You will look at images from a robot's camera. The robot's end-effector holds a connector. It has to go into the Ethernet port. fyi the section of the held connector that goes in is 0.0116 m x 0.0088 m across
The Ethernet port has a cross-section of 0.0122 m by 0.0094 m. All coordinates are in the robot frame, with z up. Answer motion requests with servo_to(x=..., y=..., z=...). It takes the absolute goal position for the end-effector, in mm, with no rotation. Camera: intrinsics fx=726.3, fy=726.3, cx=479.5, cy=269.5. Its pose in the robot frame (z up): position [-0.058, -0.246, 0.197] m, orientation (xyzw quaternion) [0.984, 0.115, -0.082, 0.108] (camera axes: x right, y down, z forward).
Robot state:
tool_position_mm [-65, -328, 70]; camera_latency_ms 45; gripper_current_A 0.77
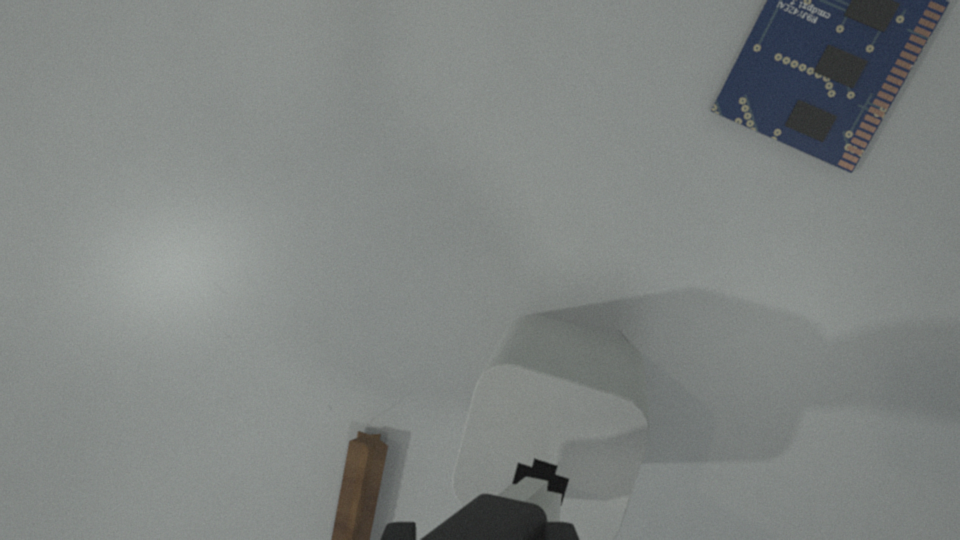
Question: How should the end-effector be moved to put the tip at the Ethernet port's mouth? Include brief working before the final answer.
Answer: Now at [-65, -328, 70]
Move by [0, 1, -7]
x: -65 + 0 = -65
y: -328 + 1 = -327
z: 70 - 7 = 63
Answer: servo_to(x=-65, y=-327, z=63)

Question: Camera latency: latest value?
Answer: 45 ms
